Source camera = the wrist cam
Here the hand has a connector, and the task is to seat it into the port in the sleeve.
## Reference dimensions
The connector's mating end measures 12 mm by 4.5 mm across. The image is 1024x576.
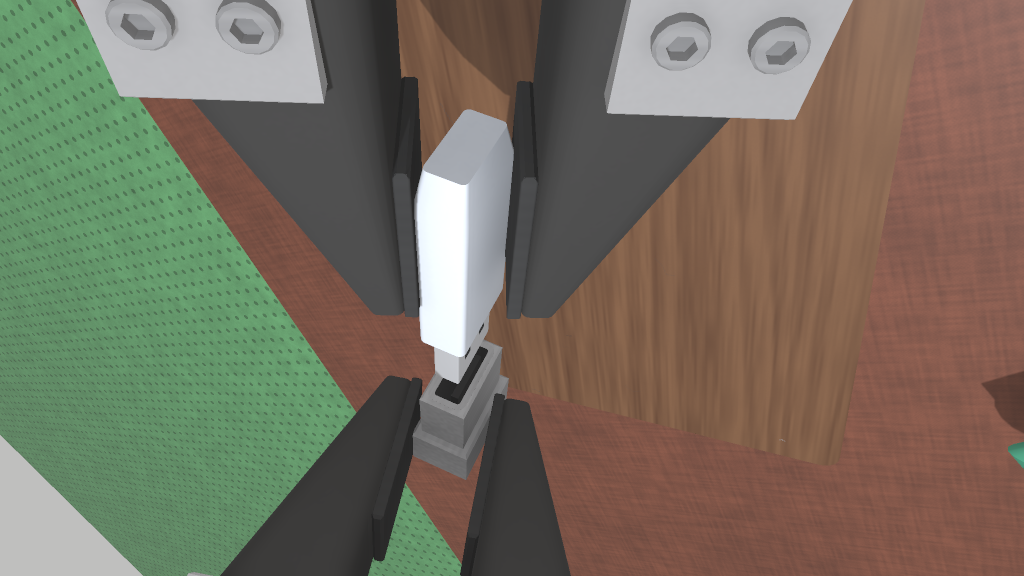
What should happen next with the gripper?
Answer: It's lined up and straight, so push it straight in.
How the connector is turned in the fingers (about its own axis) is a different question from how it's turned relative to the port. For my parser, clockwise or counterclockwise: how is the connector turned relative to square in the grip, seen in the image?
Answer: clockwise
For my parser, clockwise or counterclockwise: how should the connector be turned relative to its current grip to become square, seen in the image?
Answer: counterclockwise
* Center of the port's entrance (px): (462, 371)
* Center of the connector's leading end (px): (462, 352)
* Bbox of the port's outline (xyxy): [433, 339, 489, 405]
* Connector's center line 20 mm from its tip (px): (463, 284)
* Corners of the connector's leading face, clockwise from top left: (465, 321), (488, 330), (458, 385), (434, 374)
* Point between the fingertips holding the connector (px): (463, 270)
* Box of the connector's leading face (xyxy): [434, 321, 488, 385]
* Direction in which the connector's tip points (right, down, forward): [-0.06, 0.58, 0.81]
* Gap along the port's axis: 6.9 mm
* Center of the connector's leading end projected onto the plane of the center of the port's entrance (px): (461, 371)
